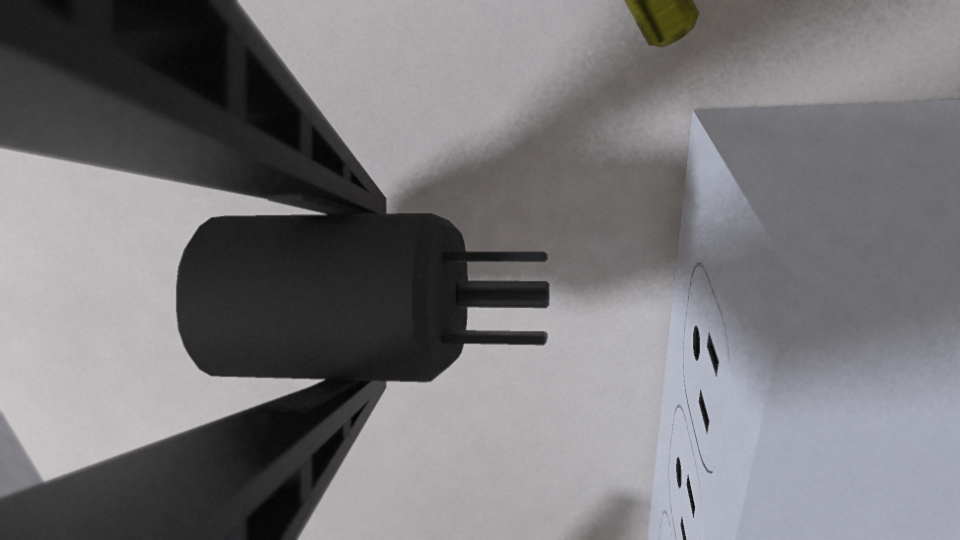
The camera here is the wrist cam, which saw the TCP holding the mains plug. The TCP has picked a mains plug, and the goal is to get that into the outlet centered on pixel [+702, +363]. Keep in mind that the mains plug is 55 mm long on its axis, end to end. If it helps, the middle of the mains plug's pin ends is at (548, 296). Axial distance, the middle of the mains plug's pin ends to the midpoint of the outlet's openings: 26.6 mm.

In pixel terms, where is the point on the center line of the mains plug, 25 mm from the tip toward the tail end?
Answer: (400, 295)
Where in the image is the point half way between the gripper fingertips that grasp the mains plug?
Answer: (373, 292)
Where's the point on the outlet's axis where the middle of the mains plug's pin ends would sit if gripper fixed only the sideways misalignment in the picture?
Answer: (550, 360)
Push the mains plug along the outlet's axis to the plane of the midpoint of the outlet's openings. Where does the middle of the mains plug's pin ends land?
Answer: (717, 297)
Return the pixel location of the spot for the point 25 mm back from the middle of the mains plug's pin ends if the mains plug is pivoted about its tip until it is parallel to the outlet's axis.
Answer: (400, 295)
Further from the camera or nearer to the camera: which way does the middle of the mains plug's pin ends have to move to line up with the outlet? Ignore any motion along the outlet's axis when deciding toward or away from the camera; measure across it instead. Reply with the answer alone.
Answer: further
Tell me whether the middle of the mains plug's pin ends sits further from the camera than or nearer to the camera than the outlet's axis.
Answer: nearer
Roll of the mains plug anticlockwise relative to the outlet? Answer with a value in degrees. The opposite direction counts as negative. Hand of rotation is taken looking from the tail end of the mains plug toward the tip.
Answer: 31
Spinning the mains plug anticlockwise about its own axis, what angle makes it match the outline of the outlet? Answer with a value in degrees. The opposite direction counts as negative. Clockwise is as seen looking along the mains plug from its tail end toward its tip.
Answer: -31
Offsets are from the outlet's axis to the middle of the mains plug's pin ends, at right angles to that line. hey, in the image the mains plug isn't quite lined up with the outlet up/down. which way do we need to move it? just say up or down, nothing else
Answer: down
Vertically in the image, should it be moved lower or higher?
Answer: Lower
